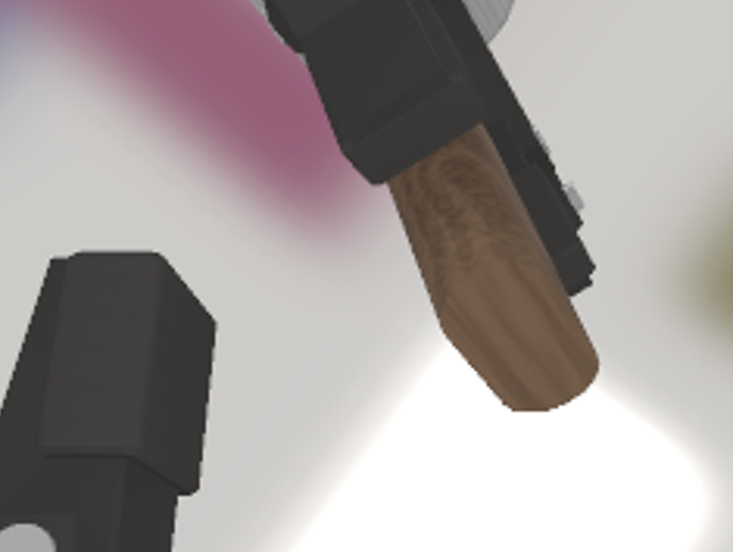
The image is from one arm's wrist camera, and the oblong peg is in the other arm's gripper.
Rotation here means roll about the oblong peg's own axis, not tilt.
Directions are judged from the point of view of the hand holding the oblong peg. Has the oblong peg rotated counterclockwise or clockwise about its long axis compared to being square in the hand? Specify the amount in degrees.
3° counterclockwise
